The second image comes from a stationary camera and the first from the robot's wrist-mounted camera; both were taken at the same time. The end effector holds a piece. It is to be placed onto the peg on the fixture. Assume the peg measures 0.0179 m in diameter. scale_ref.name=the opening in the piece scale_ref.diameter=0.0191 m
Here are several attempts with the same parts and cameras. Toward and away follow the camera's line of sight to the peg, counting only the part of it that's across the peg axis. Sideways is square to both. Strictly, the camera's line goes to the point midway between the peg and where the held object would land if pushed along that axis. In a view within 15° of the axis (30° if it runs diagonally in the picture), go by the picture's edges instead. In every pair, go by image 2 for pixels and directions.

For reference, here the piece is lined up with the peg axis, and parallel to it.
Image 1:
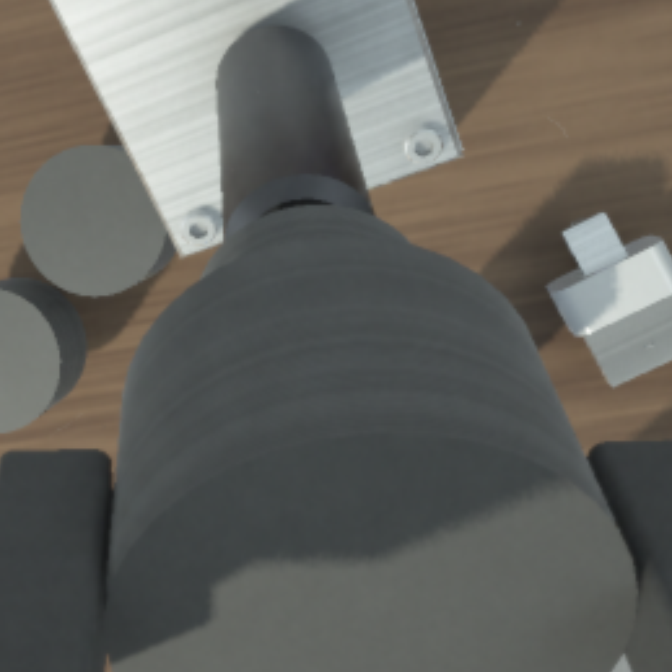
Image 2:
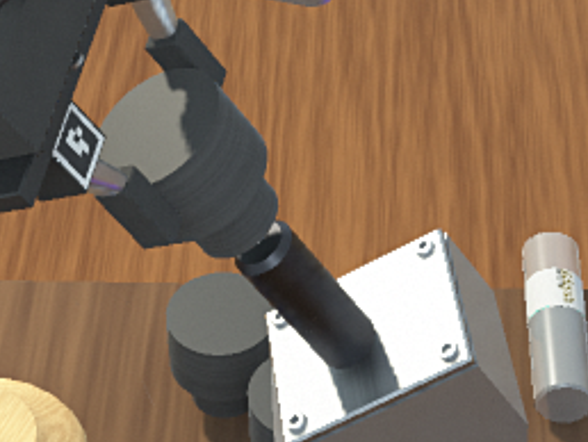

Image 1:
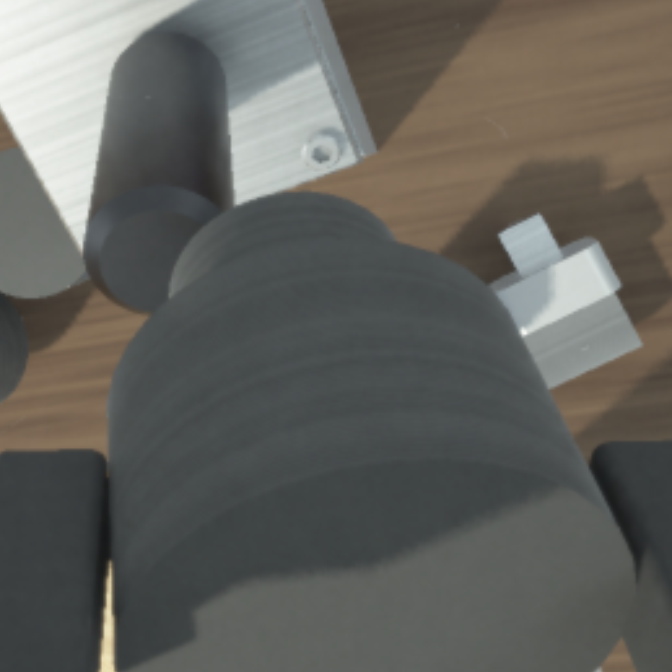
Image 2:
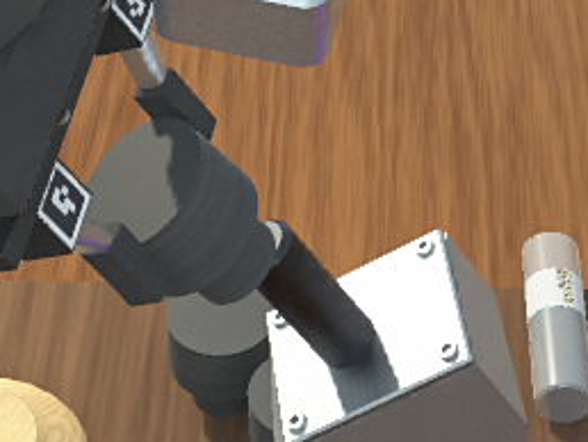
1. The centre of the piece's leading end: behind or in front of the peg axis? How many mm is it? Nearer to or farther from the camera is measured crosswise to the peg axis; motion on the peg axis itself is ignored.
In front, 12 mm
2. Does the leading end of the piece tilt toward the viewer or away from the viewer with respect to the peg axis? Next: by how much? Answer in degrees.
0 deg
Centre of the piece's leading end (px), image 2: [237, 263]
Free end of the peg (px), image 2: [259, 242]
